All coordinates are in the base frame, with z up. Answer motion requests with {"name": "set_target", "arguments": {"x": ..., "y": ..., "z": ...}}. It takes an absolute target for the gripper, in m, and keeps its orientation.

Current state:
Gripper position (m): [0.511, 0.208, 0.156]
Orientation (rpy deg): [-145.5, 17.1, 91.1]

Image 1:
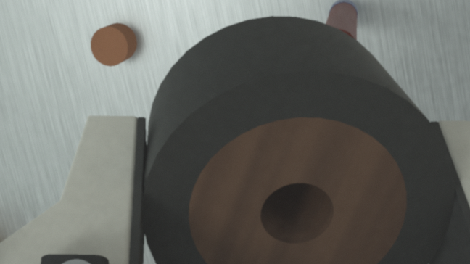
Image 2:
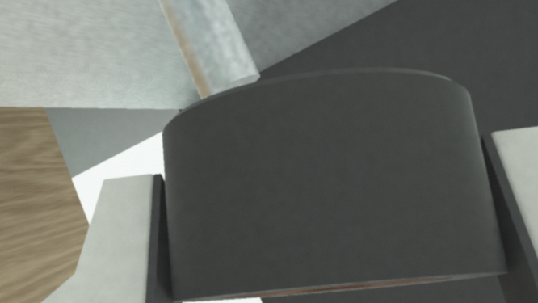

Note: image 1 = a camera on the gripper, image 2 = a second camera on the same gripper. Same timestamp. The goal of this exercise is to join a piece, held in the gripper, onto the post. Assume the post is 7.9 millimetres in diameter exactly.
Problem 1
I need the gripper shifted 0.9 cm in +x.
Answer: {"name": "set_target", "arguments": {"x": 0.520, "y": 0.208, "z": 0.156}}
